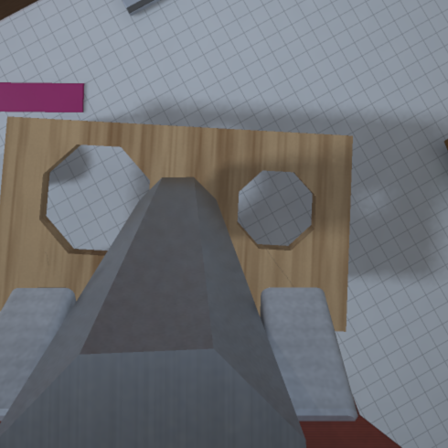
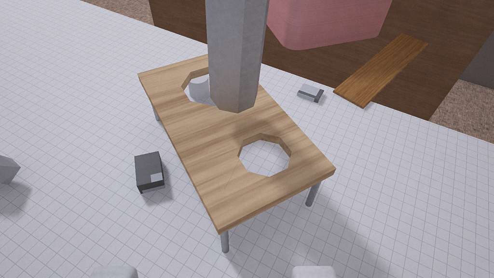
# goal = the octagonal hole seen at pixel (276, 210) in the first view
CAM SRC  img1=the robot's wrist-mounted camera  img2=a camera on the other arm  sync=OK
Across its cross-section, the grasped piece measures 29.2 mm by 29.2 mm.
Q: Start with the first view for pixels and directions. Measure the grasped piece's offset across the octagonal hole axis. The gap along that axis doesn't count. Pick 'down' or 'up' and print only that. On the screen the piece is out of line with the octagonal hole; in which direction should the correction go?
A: down
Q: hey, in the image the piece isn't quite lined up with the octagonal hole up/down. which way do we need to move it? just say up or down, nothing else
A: down
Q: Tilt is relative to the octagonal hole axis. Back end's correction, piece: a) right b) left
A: b
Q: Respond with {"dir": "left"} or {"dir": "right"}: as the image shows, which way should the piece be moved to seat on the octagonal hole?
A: {"dir": "right"}
